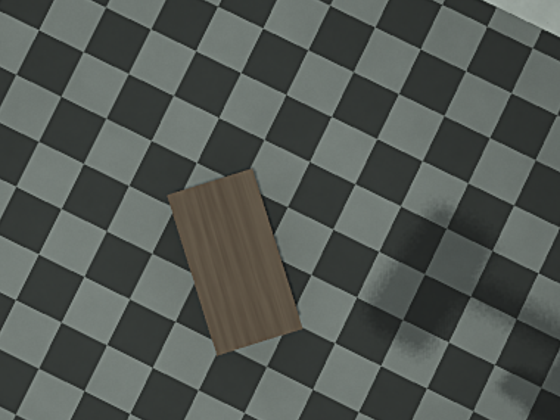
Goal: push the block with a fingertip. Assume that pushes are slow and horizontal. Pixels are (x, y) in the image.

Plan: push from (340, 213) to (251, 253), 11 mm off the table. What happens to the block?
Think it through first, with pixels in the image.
In the image, it goes mostly left.
The center of mass is at (232, 261).
The push's line passes through the center of mass.
Pushing left, through the center of mass, slides it with almost no turn.
Answer: It slides along with almost no turn.
